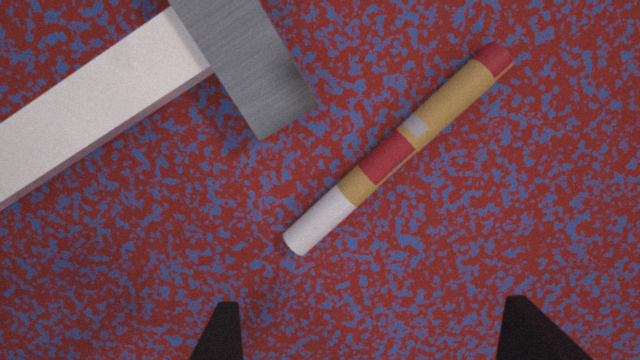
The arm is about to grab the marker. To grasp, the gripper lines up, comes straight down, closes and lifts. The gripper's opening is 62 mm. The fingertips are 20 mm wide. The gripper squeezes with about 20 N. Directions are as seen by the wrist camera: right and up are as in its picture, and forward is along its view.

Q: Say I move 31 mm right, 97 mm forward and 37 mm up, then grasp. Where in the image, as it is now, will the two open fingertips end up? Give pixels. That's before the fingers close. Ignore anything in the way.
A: [343, 180] and [462, 178]

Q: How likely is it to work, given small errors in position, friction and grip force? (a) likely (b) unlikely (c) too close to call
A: b

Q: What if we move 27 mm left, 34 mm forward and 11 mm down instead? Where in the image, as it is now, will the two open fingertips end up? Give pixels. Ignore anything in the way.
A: [184, 324] and [369, 320]

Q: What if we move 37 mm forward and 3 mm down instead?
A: [265, 297] and [445, 293]

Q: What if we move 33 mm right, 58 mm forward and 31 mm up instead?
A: [356, 195] and [508, 192]

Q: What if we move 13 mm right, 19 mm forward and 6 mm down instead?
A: [302, 329] and [512, 325]
